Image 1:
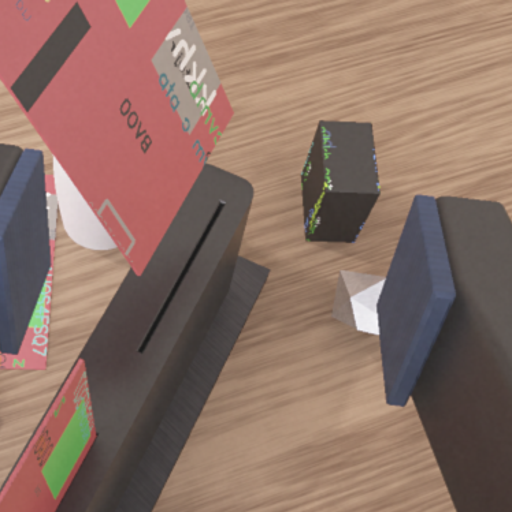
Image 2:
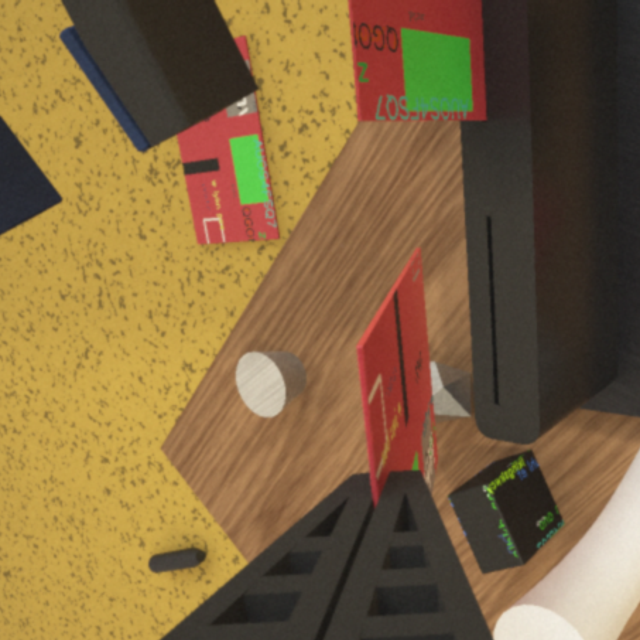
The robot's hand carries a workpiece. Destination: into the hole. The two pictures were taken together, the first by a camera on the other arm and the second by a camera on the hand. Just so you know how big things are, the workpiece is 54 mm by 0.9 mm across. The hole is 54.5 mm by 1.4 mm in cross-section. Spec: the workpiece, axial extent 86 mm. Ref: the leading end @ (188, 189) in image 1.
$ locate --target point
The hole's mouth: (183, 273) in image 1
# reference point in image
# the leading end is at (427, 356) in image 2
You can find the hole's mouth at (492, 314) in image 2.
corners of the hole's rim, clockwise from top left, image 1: (219, 203), (223, 205), (143, 349), (139, 347)
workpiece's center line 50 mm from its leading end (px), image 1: (89, 9)
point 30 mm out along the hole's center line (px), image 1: (190, 215)
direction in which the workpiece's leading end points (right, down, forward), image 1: [0.41, 0.58, 0.71]
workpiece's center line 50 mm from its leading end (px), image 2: (406, 434)
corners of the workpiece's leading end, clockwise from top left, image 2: (417, 253), (421, 253), (437, 453), (434, 453)
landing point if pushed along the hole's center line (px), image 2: (499, 324)
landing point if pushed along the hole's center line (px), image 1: (180, 262)

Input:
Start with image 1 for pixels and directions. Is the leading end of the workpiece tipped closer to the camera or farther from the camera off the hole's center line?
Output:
closer

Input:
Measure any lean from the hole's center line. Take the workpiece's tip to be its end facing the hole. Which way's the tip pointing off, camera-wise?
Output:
Toward the camera.

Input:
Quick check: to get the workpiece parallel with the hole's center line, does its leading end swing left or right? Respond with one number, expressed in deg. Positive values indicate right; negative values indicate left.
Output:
-28

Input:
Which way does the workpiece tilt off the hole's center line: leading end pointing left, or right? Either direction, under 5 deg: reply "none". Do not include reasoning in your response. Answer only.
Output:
right

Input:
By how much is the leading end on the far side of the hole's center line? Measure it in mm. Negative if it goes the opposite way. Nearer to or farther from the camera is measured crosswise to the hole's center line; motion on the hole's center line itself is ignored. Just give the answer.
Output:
3.5

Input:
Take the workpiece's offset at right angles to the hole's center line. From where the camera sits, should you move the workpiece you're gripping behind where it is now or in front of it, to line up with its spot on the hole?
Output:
In front
